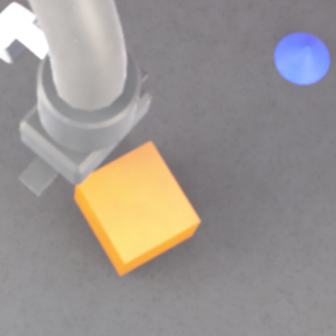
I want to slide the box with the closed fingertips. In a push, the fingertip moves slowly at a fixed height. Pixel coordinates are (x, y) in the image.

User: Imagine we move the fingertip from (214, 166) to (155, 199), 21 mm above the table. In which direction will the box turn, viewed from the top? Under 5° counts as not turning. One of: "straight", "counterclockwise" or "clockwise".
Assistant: straight
